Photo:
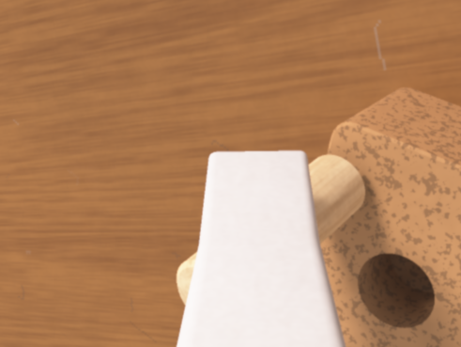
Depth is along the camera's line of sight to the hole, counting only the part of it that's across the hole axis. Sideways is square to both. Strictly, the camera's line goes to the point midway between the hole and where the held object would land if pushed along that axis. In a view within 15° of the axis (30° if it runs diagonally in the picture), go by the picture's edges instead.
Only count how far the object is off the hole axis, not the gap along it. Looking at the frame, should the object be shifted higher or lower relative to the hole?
Lower
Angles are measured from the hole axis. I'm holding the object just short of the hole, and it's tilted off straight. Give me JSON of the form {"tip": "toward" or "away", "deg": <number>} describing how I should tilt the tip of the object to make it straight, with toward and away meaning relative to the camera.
{"tip": "away", "deg": 9}
